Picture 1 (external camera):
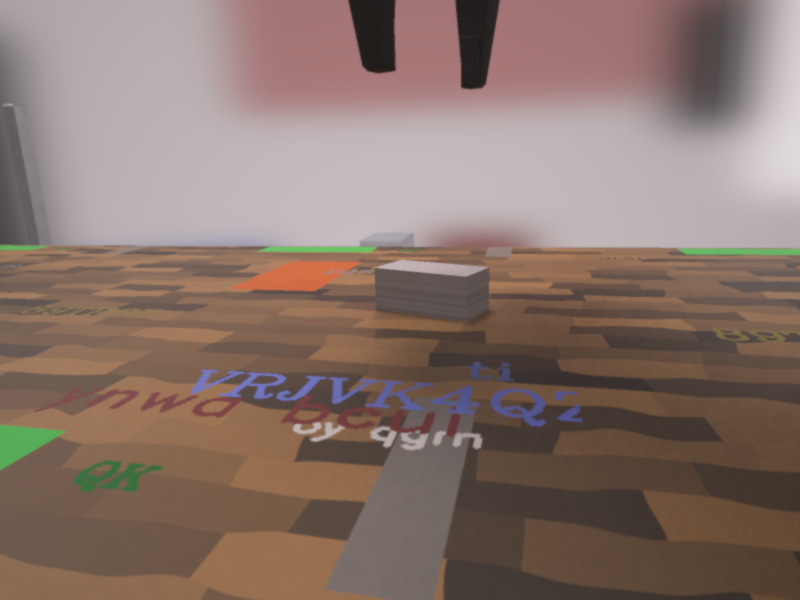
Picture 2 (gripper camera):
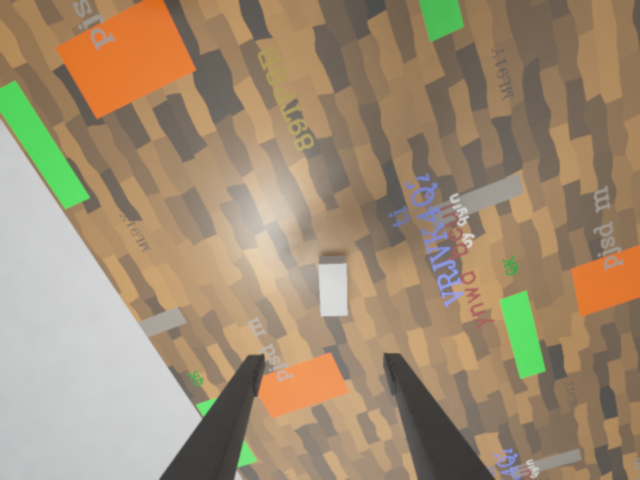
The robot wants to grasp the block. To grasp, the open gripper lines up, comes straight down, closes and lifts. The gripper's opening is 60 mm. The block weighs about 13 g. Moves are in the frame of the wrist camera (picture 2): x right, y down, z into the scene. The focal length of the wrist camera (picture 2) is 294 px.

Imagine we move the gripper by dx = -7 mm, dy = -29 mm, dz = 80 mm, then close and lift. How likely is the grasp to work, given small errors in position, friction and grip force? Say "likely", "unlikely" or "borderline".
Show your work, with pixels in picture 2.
Open fingertips: [274, 281] and [351, 280]
Their height above the table: 5 mm
Way in: clear.
The fingers overlap it by 13 mm from their tips.
Width at the pads: 19 mm
Once gripped, the pads press on it head-on.
Weight: about 13 g
Center of mass: [332, 285], 3 mm horizontally from the middle of where it's gripped
The pads can hold that.
Answer: likely
